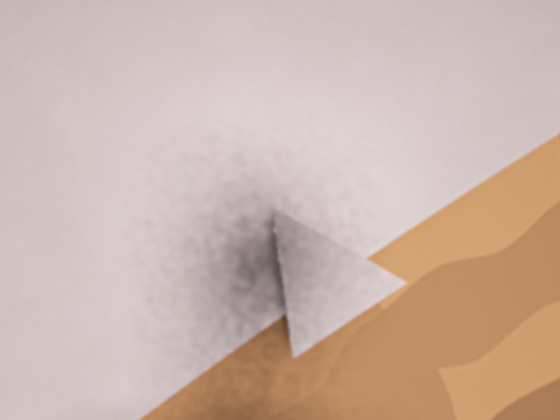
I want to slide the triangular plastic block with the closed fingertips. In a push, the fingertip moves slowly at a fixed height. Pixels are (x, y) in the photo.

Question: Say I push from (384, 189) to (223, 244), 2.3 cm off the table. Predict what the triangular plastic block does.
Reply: It slides, and turns counterclockwise by about 40° (seen from above).
